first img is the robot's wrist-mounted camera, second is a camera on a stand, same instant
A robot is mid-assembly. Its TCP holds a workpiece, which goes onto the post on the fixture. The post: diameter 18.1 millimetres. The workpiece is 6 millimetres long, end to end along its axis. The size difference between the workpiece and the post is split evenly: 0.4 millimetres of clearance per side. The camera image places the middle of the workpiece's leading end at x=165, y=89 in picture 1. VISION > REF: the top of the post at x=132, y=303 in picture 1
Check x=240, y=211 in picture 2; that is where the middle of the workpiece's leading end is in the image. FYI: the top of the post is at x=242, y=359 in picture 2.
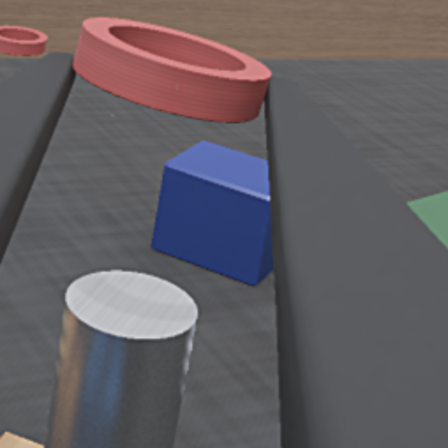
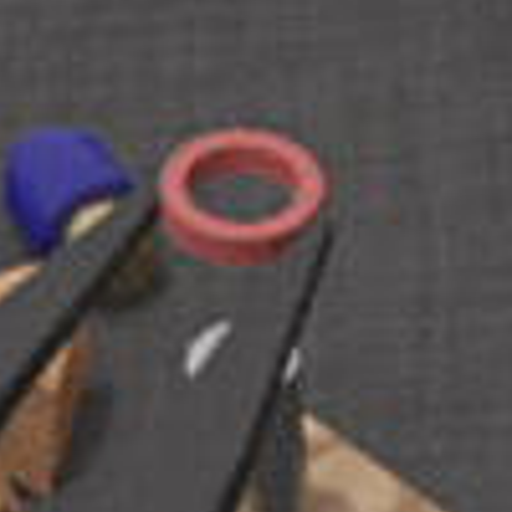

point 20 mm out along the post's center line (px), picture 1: x=154, y=167
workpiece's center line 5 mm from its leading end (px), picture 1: x=175, y=53
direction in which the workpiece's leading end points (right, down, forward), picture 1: [-0.26, 0.95, 0.17]
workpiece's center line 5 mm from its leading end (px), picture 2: x=241, y=188
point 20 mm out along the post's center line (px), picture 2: x=232, y=271
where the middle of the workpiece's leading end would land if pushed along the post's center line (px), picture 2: x=254, y=341
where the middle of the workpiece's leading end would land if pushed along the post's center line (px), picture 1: x=133, y=288

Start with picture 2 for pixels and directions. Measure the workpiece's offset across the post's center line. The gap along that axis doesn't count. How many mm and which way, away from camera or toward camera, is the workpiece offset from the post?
3.5 mm away from the camera.

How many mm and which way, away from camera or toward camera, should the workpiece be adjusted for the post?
3.5 mm toward the camera.

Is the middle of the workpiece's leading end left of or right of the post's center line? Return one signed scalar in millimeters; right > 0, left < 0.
2.2

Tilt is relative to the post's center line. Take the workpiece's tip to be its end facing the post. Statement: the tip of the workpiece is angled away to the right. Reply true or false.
false
